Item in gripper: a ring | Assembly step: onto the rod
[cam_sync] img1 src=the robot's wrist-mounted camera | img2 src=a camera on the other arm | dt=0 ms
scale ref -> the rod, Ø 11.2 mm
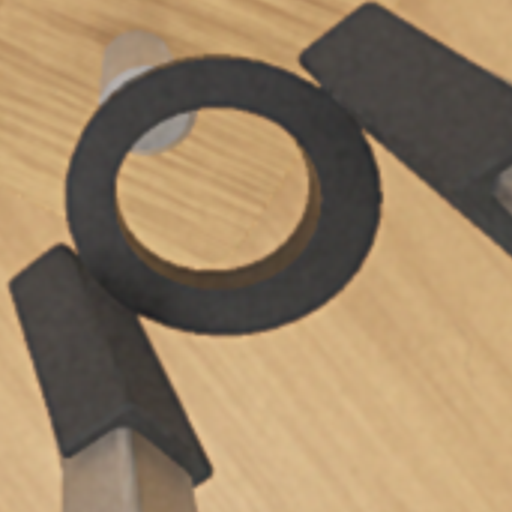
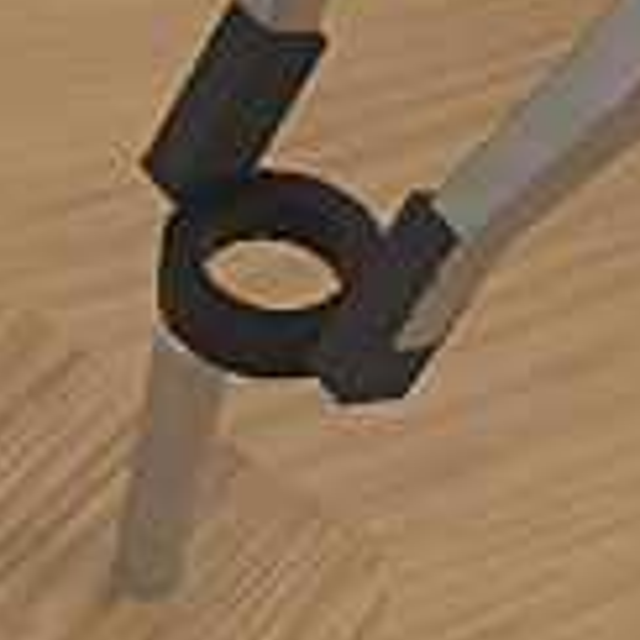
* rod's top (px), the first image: [147, 112]
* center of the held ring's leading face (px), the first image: [208, 186]
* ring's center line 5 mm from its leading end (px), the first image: [211, 194]
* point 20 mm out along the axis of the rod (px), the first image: [154, 141]
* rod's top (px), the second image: [198, 321]
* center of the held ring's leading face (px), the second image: [269, 294]
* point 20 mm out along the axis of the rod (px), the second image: [218, 220]
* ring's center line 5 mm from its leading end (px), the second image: [273, 270]
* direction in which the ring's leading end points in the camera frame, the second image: [-0.01, 0.71, 0.71]
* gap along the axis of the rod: 1 mm
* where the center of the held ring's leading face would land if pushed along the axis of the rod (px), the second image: [268, 298]
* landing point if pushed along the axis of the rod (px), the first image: [208, 184]
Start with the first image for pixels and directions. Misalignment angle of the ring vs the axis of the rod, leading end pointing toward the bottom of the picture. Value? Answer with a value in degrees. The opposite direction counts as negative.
+3
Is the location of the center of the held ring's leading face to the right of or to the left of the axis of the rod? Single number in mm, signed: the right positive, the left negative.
+8
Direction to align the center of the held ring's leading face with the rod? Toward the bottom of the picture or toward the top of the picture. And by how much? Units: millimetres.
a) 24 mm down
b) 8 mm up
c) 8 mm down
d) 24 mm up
b
